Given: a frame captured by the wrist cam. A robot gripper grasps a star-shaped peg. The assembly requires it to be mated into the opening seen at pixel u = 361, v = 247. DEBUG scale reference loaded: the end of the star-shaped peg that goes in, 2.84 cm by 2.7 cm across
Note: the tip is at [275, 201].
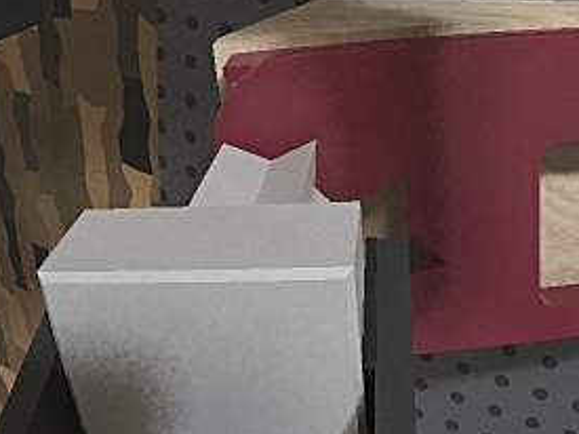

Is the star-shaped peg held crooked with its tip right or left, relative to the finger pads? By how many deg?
0 degrees
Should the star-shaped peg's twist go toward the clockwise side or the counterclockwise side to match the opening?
counterclockwise
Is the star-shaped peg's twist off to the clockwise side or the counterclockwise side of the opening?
clockwise
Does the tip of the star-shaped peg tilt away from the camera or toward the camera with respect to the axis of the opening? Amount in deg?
Toward, 1 degree
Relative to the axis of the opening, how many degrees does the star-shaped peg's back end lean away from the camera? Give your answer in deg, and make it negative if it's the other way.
1
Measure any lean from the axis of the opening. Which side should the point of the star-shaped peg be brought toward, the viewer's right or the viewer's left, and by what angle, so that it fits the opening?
The viewer's left, 2°
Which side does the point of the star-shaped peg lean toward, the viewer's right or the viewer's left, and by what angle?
The viewer's right, 2°
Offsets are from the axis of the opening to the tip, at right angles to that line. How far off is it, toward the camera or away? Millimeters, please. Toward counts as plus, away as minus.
+11 mm
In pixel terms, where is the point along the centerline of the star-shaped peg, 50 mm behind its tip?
[227, 352]
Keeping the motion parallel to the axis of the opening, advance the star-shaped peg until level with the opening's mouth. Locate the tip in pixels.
[278, 188]
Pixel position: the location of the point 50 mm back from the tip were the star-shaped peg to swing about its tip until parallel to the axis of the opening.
[243, 350]
